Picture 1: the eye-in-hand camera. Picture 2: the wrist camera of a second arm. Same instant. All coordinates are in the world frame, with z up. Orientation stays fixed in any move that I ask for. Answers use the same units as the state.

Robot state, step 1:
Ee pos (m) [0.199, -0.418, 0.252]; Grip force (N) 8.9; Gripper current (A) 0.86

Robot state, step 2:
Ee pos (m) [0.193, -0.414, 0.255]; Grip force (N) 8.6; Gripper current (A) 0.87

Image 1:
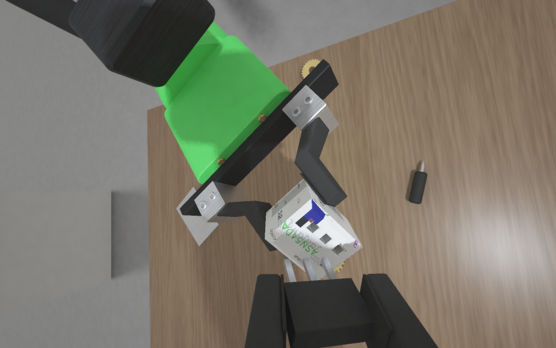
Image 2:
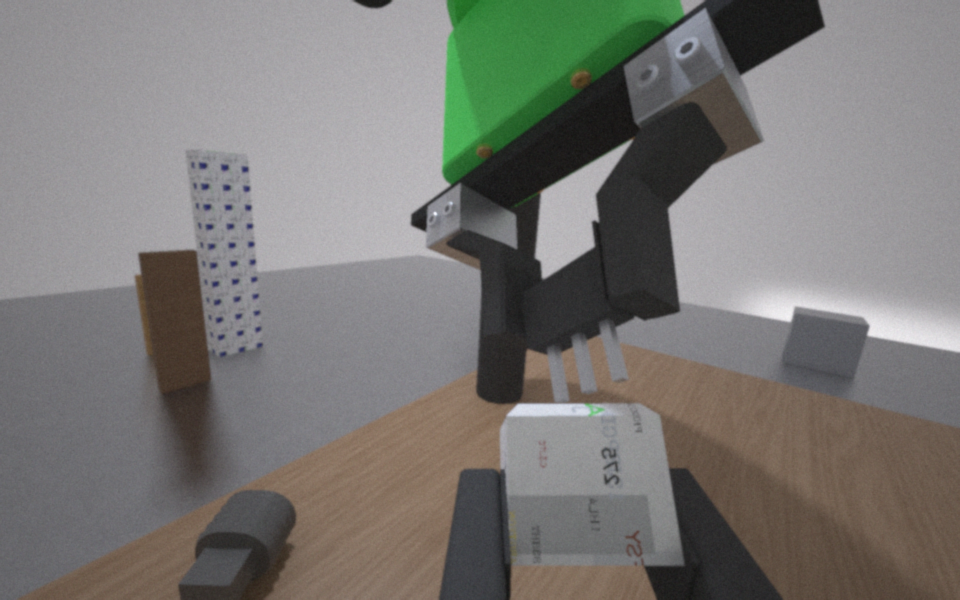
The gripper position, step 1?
[0.199, -0.418, 0.252]
